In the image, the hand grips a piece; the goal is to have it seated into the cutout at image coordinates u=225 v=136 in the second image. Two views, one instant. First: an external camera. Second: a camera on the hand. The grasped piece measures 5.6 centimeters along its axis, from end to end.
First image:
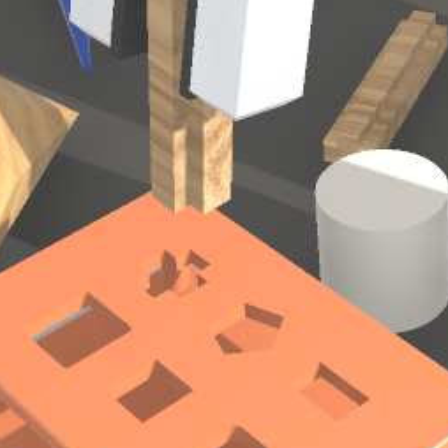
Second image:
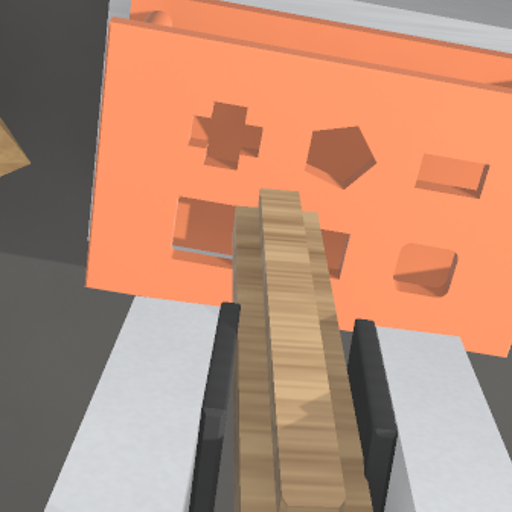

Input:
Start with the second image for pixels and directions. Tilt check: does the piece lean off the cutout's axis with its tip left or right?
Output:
Left
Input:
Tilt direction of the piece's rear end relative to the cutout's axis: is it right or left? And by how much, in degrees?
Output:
Right, 6°
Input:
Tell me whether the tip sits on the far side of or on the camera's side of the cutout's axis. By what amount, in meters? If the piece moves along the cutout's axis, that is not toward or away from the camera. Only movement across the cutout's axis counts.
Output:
Far side, 0.001 m
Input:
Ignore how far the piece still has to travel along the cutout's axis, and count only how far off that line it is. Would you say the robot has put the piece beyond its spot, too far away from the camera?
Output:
Yes
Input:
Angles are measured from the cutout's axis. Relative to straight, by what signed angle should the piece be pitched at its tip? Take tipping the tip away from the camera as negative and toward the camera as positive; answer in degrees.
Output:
+2°
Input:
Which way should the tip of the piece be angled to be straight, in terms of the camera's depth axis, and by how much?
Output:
Toward the camera, 2°
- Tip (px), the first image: (191, 191)
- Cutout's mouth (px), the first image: (172, 273)
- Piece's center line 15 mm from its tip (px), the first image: (191, 117)
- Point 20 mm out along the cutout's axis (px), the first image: (161, 179)
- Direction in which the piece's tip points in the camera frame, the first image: [-0.03, 0.83, 0.55]
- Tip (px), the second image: (274, 223)
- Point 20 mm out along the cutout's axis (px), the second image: (211, 194)
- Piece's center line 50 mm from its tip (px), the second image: (300, 496)
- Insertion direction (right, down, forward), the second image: [0.04, -0.41, 0.91]
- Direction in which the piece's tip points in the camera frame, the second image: [-0.07, -0.41, 0.91]
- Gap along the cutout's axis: 0.024 m
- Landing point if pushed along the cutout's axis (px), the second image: (282, 151)
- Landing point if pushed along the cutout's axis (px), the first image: (204, 303)
